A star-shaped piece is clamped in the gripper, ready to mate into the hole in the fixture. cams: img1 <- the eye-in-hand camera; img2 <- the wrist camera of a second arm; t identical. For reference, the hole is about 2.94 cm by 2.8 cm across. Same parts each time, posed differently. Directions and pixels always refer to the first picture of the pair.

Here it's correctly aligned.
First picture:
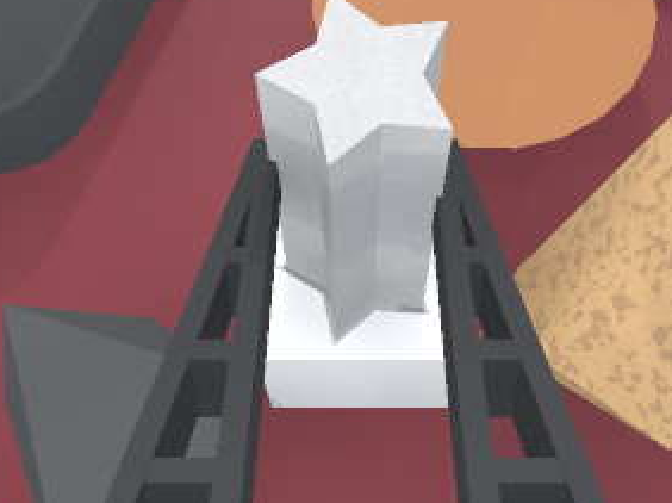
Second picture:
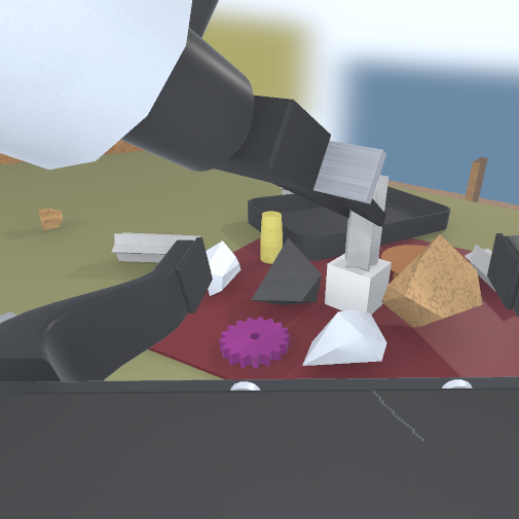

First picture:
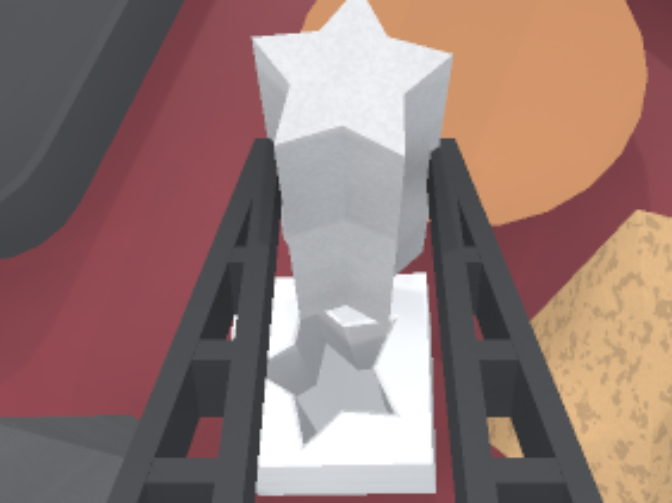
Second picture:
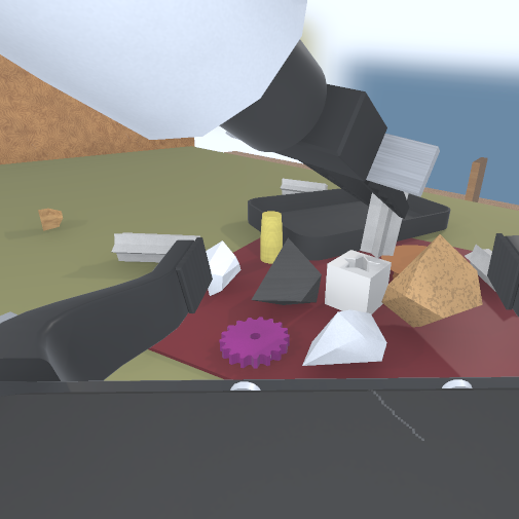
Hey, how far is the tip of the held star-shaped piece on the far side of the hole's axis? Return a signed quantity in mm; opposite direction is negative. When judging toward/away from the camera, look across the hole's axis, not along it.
+15.7
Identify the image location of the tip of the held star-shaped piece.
[350, 266]
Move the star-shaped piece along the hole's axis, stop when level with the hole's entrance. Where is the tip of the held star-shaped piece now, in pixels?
[353, 277]
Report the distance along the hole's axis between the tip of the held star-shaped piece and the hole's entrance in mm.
6.2 mm

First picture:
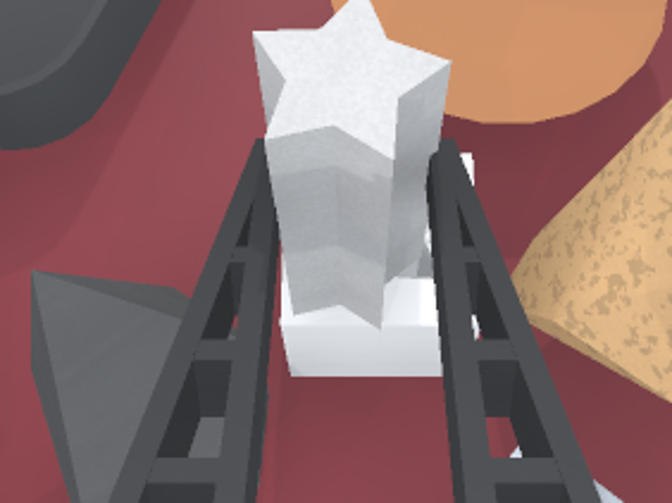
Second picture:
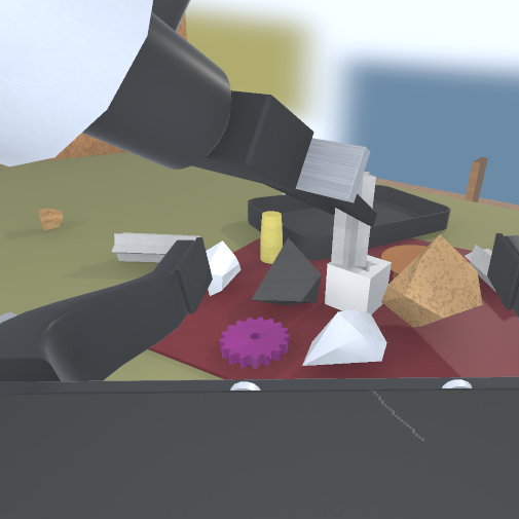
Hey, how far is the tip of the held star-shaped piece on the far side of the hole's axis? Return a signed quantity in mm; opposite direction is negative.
-7.3
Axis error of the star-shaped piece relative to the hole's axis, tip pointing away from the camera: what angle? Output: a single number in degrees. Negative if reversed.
0
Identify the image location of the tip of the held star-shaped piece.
[348, 266]
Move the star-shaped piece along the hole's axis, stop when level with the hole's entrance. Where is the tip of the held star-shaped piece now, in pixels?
[348, 268]
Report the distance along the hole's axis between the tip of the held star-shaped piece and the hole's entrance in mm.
1.4 mm

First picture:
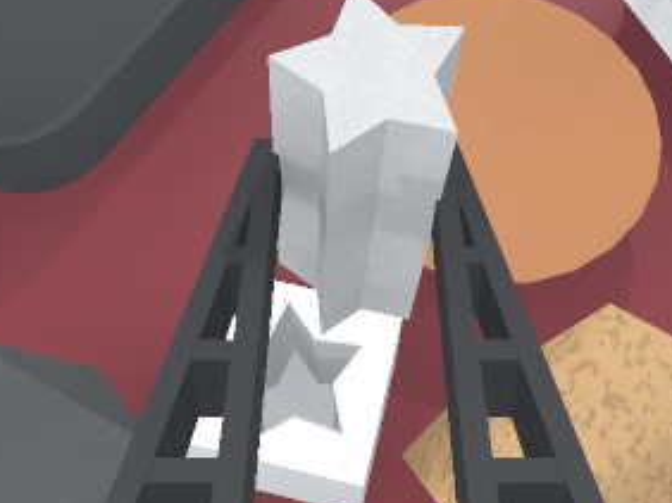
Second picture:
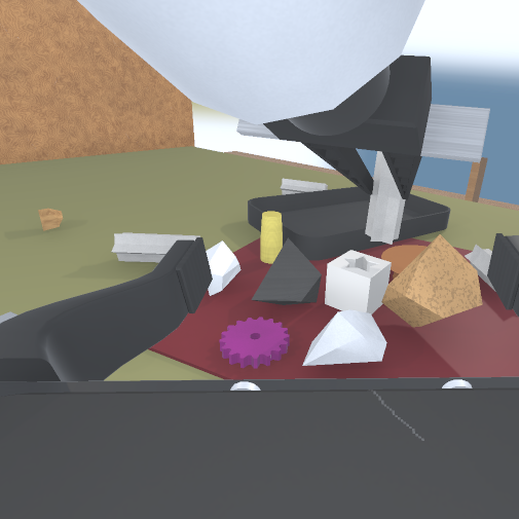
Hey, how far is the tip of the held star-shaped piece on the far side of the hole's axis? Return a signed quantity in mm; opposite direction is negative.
+14.0
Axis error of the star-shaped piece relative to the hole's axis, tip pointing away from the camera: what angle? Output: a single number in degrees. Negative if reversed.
-1
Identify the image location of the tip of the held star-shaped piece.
[352, 271]
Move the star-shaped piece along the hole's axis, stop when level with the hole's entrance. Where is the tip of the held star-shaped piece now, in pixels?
[351, 304]
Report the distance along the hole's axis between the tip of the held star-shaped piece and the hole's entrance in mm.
19.1 mm

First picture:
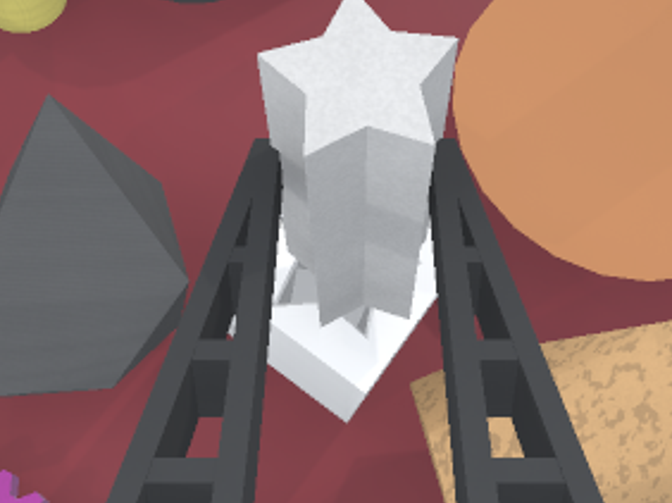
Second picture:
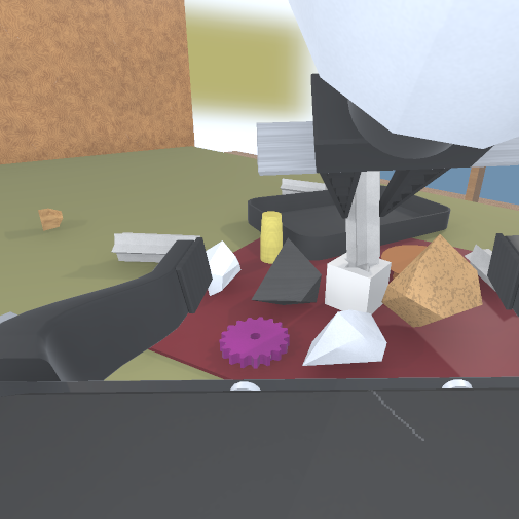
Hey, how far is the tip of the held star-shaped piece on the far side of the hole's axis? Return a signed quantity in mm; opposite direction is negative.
-1.4
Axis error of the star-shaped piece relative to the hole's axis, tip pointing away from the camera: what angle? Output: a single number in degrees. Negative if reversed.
-2
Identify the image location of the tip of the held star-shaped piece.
[359, 266]
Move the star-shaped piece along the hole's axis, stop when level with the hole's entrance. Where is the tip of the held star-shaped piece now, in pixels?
[356, 272]
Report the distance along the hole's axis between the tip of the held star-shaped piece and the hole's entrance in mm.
4.4 mm

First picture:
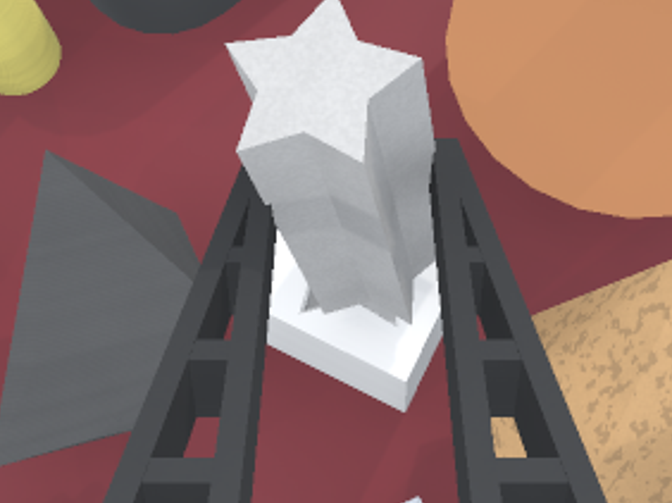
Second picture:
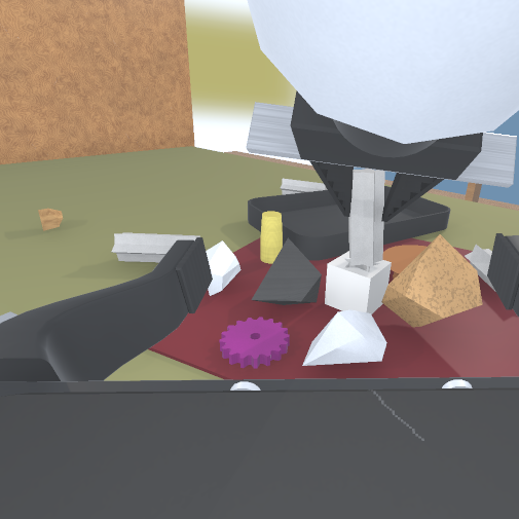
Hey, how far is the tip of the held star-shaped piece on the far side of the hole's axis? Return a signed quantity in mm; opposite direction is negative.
-2.9
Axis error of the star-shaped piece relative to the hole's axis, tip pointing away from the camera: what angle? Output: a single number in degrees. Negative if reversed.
-4
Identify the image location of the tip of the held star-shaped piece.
[377, 262]
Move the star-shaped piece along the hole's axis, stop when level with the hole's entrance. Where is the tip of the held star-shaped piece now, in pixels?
[377, 267]
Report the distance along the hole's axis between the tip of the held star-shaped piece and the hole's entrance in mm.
3.5 mm
